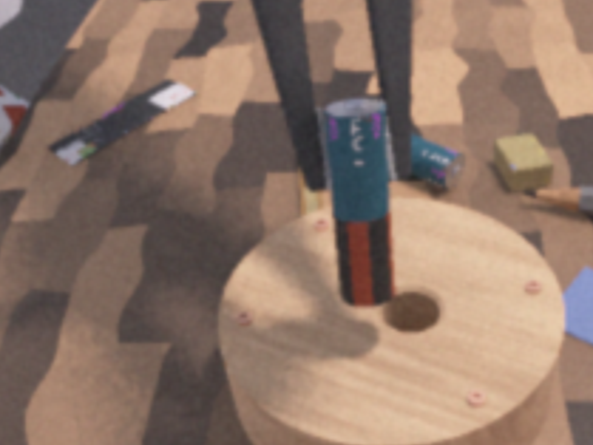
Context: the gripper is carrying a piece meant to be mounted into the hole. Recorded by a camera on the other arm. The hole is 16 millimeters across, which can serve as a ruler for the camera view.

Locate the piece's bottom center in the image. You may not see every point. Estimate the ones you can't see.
(367, 294)

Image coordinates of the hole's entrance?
(410, 308)

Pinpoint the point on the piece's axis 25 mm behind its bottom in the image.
(361, 205)

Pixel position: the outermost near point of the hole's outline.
(412, 329)

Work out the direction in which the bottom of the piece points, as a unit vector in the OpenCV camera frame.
[0.01, 0.90, 0.45]

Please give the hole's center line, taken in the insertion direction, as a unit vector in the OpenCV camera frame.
[-0.03, 0.76, 0.65]

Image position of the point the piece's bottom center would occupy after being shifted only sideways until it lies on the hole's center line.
(410, 272)

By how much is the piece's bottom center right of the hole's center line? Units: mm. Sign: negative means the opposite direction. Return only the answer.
-11.2

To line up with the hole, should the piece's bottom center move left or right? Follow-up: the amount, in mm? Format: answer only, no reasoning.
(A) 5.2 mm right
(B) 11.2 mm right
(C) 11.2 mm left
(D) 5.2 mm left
B

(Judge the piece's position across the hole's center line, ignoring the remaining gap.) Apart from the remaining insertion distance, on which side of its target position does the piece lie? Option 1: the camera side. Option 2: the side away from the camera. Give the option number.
1

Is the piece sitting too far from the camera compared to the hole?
No

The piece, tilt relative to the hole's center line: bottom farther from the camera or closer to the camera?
closer

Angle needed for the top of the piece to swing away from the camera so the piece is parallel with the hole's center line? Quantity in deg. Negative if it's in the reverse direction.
-14
